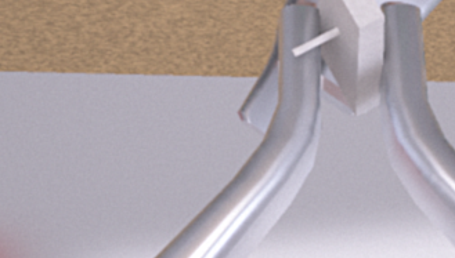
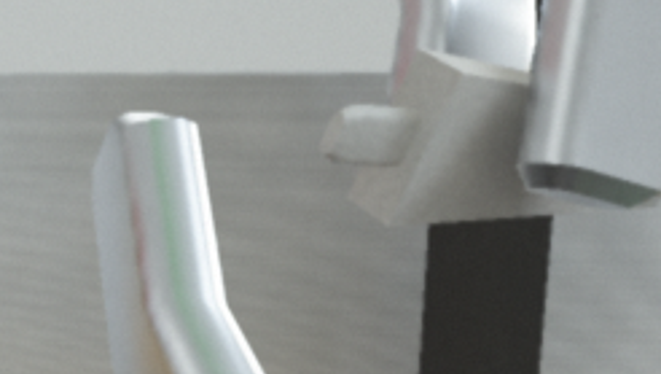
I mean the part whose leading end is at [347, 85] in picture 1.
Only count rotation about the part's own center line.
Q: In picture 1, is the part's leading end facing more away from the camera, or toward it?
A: Away
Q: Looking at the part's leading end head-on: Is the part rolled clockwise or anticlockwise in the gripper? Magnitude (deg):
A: Clockwise, 27°
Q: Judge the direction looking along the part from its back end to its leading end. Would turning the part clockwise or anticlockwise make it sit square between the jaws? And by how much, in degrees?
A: Clockwise, 27°
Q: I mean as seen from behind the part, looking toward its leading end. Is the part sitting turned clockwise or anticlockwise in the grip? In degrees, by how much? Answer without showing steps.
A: Anticlockwise, 27°
